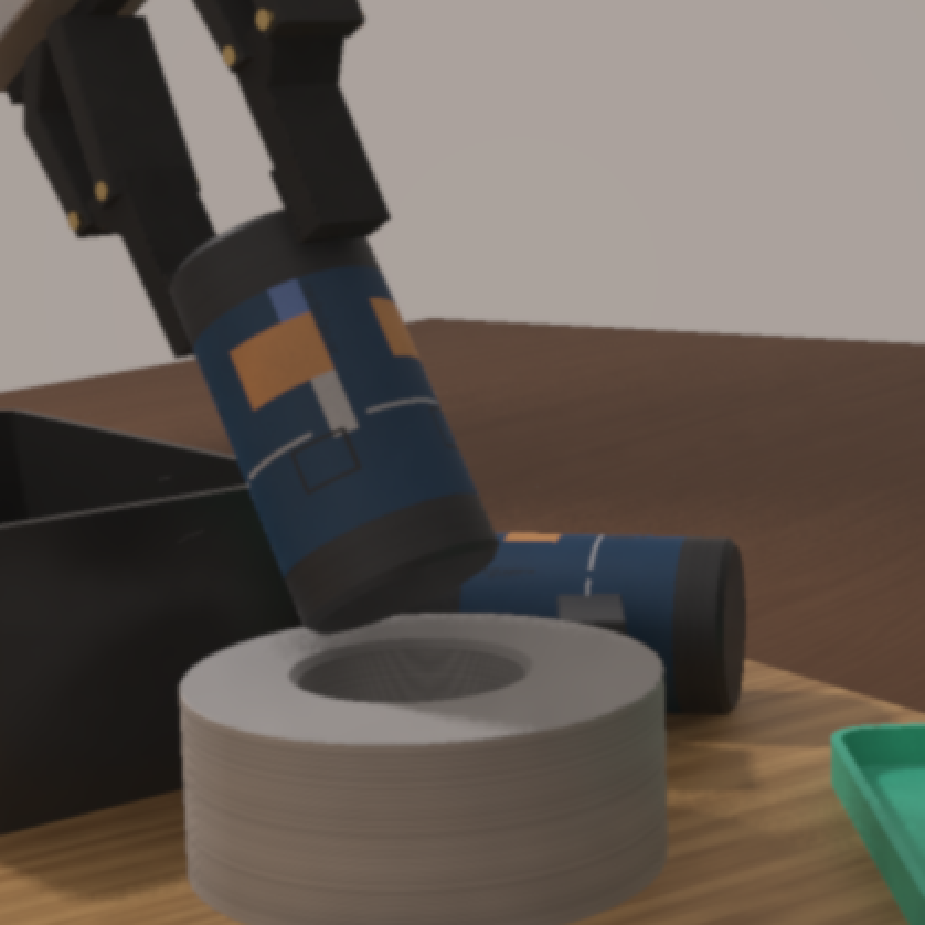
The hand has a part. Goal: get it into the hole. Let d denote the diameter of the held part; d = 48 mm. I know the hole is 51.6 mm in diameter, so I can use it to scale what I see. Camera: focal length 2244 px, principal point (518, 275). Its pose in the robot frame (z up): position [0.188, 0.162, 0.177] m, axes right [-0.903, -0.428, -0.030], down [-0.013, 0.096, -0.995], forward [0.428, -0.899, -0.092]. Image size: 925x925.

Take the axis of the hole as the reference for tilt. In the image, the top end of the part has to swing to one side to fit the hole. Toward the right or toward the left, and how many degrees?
Toward the right, 20°
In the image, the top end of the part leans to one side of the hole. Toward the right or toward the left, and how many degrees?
Toward the left, 20°
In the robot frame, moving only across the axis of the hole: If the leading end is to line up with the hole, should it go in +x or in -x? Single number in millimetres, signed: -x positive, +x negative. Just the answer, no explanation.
0.7
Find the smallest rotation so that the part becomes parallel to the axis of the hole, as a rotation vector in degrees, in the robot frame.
[-10, -29, 0]
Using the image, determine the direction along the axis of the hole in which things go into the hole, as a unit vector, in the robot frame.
[0.00, 0.00, -1.00]
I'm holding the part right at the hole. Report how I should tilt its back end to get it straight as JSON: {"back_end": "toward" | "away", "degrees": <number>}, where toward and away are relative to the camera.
{"back_end": "toward", "degrees": 24}
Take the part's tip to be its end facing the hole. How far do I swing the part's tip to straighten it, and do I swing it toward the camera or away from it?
24°, away from the camera
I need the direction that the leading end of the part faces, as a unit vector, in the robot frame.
[-0.49, 0.17, -0.86]
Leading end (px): (405, 593)
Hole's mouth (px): (411, 668)
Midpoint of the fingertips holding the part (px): (280, 290)
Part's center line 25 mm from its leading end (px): (364, 493)
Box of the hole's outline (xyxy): [298, 639, 524, 700]
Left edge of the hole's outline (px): (297, 673)
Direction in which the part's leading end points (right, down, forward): [0.40, 0.87, -0.28]
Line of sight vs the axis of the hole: 75°
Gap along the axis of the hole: 17.3 mm
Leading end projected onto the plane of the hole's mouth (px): (408, 668)
